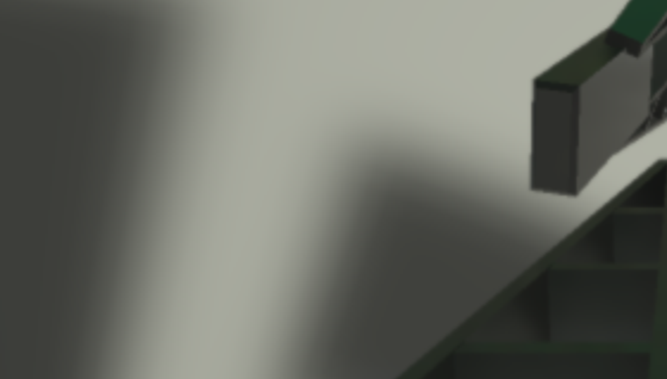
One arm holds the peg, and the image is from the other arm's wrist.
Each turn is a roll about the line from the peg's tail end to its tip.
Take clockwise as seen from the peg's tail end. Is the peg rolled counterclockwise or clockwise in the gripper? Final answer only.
Clockwise

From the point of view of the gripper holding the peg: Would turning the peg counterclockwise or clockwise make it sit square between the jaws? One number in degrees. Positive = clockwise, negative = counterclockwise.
-18
